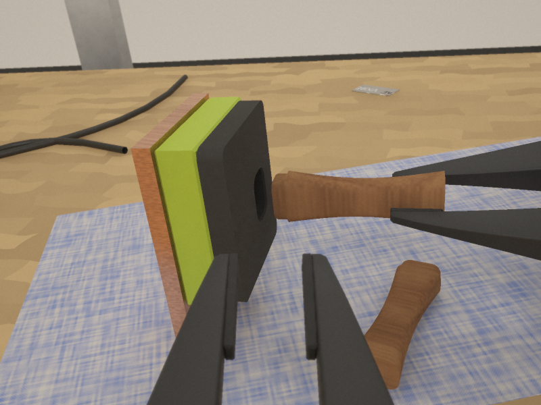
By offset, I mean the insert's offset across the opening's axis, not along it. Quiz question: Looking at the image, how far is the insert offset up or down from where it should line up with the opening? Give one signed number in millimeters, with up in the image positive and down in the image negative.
-0.7 mm

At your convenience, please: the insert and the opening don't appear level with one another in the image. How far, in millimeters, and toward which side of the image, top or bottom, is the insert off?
Toward the bottom, 0.7 mm

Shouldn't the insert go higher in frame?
Yes
